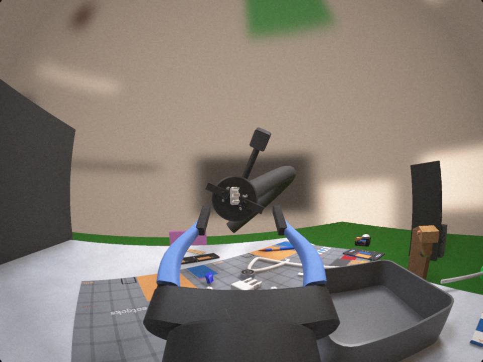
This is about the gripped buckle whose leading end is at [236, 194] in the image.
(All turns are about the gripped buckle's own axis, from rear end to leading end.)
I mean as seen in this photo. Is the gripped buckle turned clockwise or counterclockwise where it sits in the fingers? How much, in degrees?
26° counterclockwise
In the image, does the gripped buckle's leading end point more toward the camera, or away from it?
toward
